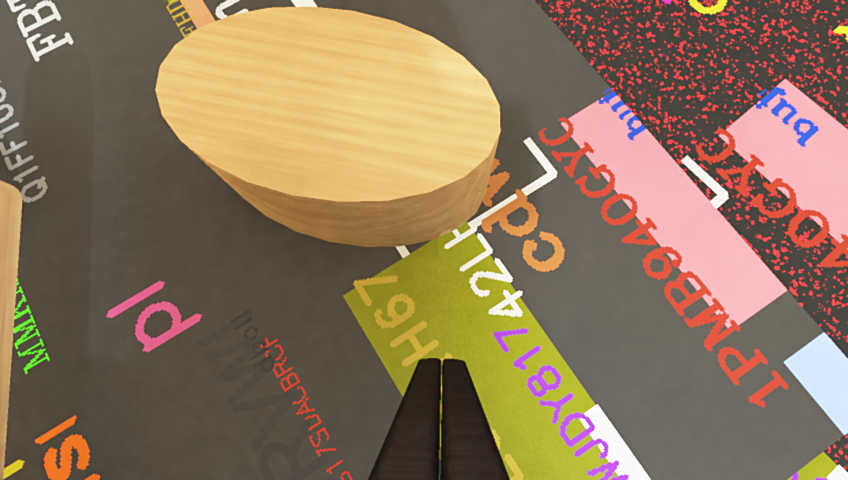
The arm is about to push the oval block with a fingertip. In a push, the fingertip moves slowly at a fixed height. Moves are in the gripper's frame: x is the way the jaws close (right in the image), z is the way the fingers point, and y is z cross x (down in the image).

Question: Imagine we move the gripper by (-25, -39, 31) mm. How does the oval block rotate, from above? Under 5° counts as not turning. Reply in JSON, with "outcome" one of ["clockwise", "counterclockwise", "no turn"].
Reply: {"outcome": "no turn"}
